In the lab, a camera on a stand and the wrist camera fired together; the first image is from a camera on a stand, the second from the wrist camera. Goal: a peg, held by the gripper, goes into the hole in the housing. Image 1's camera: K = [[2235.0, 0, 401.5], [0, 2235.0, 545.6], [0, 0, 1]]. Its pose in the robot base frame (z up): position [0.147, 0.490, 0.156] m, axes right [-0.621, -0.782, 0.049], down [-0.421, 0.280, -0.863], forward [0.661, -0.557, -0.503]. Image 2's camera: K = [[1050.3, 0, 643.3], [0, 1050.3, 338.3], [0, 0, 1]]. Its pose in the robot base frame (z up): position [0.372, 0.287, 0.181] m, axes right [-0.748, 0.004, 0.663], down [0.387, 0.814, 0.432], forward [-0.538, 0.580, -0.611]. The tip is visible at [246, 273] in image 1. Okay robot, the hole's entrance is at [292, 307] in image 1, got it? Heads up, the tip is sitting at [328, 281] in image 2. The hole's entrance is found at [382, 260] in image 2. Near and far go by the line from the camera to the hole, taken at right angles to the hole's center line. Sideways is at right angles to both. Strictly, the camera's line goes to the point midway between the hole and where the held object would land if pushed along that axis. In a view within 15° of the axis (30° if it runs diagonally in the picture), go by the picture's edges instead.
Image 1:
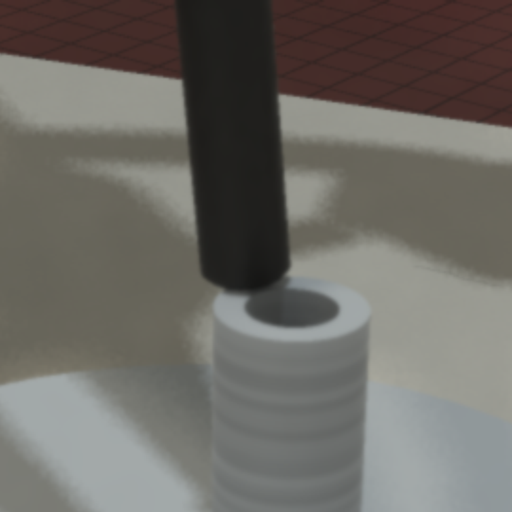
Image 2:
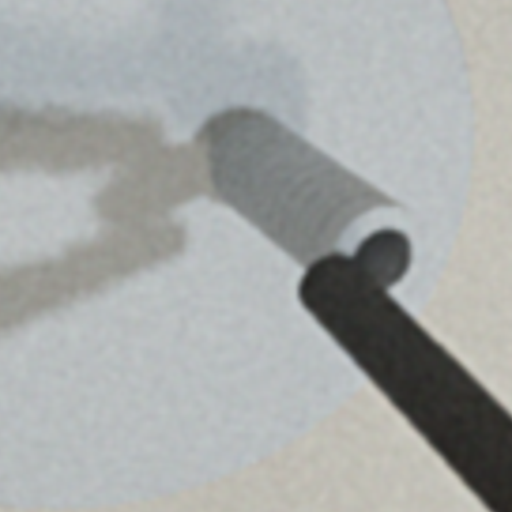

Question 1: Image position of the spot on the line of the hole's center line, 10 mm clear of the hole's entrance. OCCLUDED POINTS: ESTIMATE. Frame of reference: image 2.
[420, 288]
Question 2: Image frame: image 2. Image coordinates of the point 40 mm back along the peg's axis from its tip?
[490, 450]
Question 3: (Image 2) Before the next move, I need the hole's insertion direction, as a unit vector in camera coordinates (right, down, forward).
[-0.66, -0.43, 0.61]
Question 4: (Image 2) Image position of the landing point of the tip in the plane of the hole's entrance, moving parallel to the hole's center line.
[326, 280]
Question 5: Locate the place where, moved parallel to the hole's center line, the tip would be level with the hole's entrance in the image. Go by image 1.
[246, 278]
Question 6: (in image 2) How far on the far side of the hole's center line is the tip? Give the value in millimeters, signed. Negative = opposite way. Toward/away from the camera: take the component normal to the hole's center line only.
-5
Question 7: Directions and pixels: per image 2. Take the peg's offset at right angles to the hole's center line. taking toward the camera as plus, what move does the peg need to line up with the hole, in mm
-5 mm
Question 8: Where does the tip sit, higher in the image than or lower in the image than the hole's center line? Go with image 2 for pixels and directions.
Lower
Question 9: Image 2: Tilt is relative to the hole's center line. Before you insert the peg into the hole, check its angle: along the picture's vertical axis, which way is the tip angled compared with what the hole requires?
Up
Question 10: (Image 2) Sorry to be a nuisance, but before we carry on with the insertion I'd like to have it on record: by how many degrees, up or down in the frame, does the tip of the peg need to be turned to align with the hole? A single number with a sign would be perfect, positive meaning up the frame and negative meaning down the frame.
-4°
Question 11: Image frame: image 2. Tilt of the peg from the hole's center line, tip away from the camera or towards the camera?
Towards
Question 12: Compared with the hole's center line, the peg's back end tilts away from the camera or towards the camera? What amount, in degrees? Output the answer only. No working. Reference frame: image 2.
Away, 3 degrees
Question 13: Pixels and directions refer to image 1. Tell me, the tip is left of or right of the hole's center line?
Left
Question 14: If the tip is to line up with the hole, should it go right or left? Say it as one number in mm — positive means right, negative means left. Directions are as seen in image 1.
5
